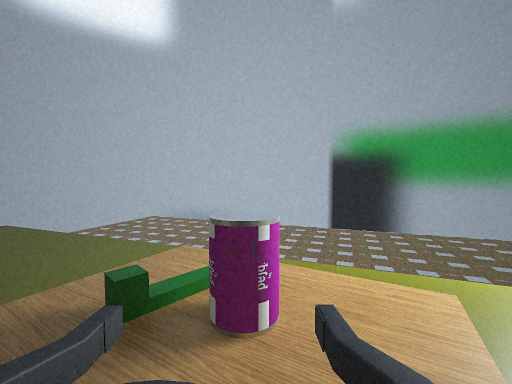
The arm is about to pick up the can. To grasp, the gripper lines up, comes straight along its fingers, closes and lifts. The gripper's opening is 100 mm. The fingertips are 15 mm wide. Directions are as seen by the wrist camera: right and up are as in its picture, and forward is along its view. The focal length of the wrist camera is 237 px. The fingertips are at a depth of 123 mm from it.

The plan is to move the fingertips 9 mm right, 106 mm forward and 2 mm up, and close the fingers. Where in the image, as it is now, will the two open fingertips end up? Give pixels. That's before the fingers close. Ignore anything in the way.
(193, 258) and (296, 258)

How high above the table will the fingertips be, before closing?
71 mm

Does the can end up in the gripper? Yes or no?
No
